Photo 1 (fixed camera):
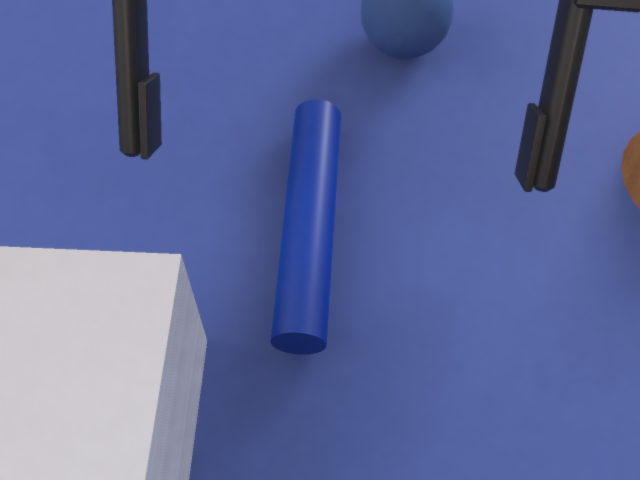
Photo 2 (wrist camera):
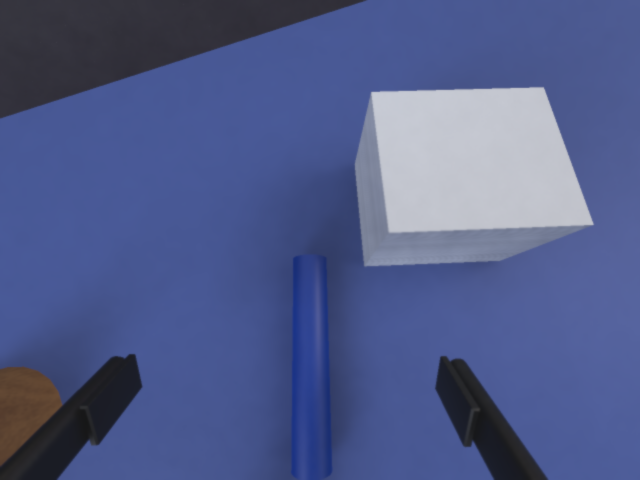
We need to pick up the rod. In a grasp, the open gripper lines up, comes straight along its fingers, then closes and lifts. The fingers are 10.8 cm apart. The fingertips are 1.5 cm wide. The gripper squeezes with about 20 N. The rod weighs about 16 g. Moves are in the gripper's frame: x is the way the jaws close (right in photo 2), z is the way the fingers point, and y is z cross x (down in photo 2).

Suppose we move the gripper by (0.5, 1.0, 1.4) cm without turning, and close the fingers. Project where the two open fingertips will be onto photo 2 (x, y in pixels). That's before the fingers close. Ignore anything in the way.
(175, 365) and (433, 366)

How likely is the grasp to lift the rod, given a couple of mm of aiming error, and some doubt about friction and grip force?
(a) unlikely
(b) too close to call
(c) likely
b

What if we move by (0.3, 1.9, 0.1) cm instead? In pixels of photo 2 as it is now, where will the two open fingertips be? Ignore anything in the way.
(157, 407) and (436, 409)

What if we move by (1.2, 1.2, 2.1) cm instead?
(200, 356) and (441, 358)

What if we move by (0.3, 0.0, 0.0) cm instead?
(147, 370) and (444, 372)

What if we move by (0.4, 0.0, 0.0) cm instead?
(150, 370) and (448, 372)

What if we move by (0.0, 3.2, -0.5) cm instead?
(146, 449) and (431, 450)

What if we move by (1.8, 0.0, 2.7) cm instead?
(215, 326) and (451, 327)
